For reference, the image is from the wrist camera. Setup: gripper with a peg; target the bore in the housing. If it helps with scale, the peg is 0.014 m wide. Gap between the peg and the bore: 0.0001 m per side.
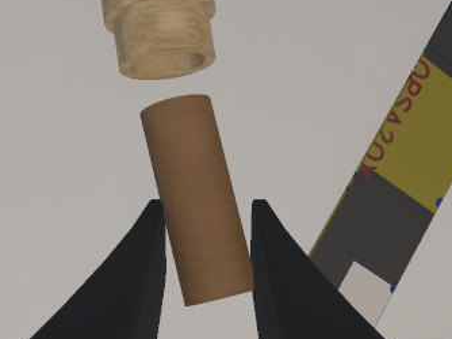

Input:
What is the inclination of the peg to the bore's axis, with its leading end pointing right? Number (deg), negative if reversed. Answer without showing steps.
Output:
-5
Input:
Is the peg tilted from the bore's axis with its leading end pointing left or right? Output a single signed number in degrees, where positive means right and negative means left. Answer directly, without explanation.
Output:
-5
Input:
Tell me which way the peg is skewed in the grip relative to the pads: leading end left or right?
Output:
Left
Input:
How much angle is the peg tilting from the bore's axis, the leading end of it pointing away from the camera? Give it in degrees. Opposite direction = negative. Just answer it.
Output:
0
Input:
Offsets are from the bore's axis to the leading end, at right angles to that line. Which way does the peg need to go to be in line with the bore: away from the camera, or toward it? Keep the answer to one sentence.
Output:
It needs to go toward the camera.
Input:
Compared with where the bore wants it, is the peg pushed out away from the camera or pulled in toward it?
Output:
Pushed out
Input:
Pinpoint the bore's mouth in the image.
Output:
[167, 64]
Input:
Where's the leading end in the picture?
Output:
[175, 106]
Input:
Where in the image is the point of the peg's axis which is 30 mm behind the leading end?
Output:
[212, 258]
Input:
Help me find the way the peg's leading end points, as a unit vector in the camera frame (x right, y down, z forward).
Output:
[-0.24, -0.96, 0.12]
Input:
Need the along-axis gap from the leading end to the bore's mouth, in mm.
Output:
7 mm
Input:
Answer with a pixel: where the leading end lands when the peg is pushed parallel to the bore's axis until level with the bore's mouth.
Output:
[170, 72]
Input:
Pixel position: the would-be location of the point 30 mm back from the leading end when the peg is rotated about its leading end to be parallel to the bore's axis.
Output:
[199, 261]
